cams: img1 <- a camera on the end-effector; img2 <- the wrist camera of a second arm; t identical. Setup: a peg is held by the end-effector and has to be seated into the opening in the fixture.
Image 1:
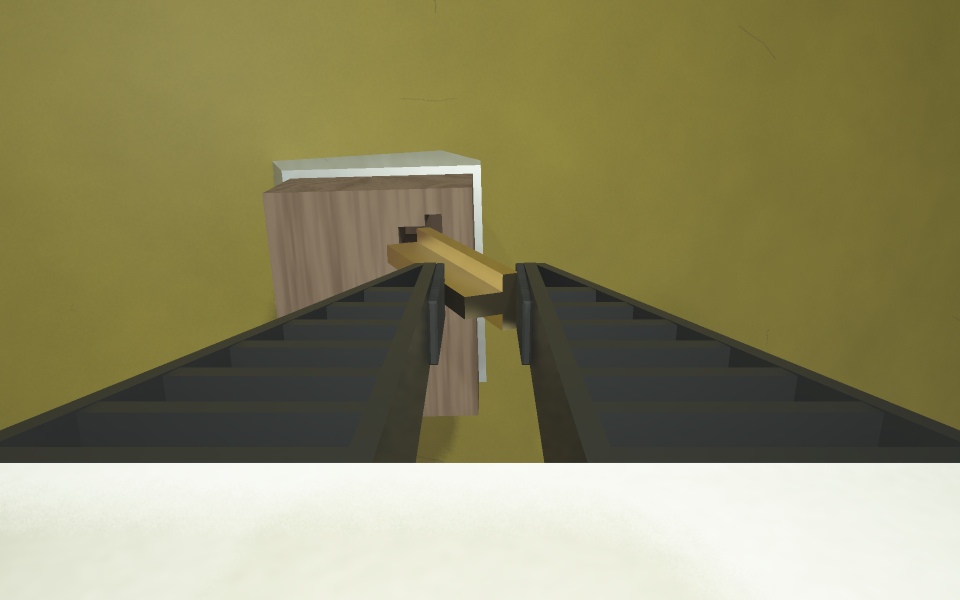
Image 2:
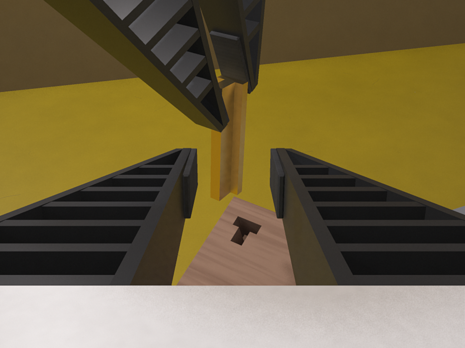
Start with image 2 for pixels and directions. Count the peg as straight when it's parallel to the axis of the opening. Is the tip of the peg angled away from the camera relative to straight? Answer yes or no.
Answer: no

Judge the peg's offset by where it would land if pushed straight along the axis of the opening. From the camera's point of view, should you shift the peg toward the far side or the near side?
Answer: The near side

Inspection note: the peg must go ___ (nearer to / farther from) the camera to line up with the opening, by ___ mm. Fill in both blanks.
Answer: Nearer to, 1.7 mm

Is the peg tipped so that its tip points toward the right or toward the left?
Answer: Its tip points toward the left.

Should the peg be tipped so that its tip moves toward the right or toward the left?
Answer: Its tip should move toward the right.

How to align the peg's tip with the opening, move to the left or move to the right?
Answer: right
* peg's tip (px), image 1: (408, 251)
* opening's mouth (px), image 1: (420, 236)
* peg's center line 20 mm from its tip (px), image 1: (442, 273)
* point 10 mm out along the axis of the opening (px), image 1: (417, 245)
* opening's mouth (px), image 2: (242, 231)
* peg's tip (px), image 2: (222, 192)
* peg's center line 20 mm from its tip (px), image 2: (224, 144)
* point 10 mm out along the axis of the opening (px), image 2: (238, 219)
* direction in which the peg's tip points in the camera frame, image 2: [-0.04, 0.85, 0.53]
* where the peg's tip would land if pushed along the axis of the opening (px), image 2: (237, 230)
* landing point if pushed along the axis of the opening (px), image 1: (419, 226)
